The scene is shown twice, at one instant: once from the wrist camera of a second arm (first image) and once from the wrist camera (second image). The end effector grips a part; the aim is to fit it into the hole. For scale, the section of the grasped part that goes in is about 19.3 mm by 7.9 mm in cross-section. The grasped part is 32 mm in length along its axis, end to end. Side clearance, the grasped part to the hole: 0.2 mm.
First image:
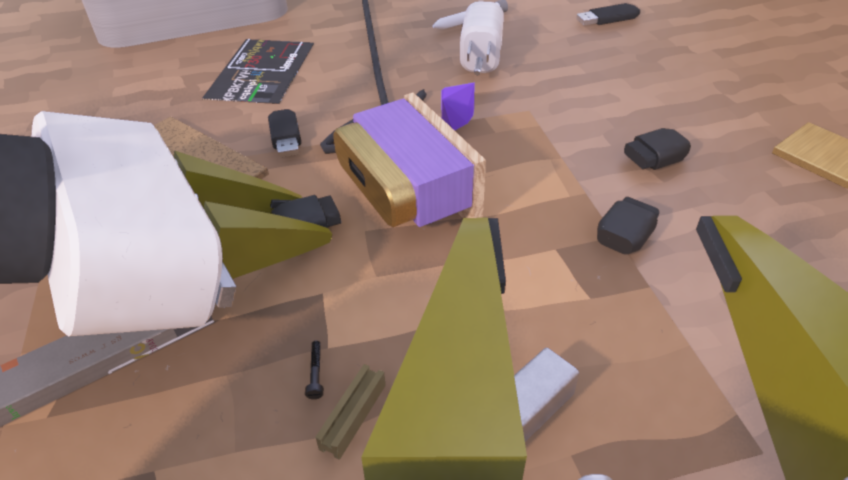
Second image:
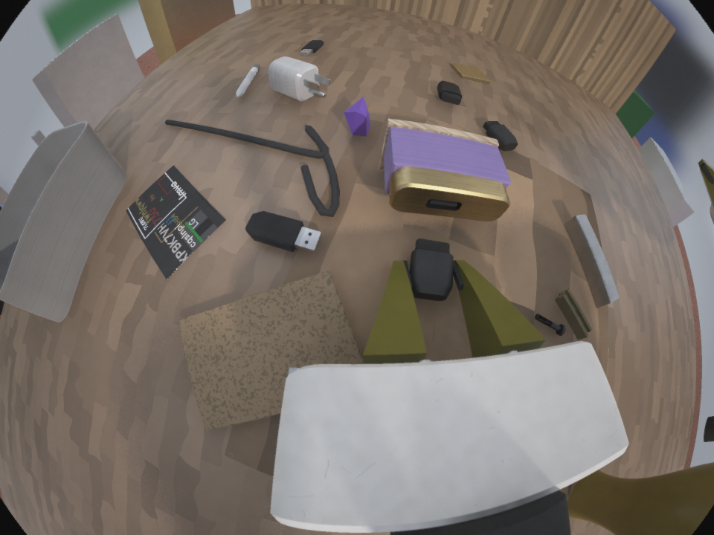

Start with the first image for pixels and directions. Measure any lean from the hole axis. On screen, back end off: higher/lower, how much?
Higher, 5°
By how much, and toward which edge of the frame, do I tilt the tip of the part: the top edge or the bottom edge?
5° toward the top edge
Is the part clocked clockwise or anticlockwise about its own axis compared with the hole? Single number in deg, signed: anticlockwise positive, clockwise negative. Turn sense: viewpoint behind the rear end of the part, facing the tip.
5
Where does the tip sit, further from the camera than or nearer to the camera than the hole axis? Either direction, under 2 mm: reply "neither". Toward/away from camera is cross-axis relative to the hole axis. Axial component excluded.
further
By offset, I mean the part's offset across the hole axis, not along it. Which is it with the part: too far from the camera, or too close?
Too far from the camera, 13.9 mm.
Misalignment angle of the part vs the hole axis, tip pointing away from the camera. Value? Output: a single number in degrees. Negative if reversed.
-6
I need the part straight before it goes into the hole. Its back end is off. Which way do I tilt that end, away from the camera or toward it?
Toward the camera.
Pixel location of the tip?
(335, 209)
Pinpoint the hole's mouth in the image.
(356, 171)
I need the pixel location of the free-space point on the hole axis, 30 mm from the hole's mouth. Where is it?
(301, 191)
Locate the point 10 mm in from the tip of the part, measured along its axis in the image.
(317, 214)
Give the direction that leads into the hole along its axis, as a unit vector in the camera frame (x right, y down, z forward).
[0.87, -0.35, 0.34]
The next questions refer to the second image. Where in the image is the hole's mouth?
(444, 205)
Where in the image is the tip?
(432, 243)
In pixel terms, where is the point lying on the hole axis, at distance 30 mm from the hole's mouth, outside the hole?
(451, 256)
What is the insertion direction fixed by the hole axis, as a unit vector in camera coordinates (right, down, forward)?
[0.03, -0.93, 0.37]
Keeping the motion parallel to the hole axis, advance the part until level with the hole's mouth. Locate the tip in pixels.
(430, 223)
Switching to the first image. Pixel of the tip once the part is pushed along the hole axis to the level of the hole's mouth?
(359, 200)
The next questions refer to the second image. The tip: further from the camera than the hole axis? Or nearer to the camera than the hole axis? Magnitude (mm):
17.7 mm further
